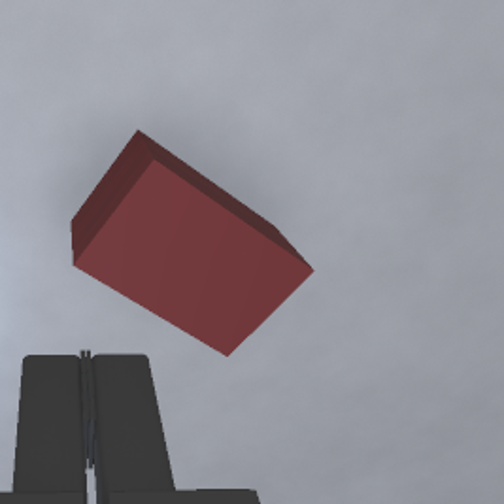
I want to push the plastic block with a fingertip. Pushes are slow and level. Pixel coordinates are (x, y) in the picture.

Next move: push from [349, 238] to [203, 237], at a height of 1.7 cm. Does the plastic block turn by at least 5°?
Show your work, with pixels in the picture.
In the picture, it goes mostly left.
The center of mass is at [183, 244]. Projected to the push's height, it's at [179, 236].
The push's line passes through the center of mass.
Pushing left, through the center of mass, slides it with almost no turn.
Answer: No
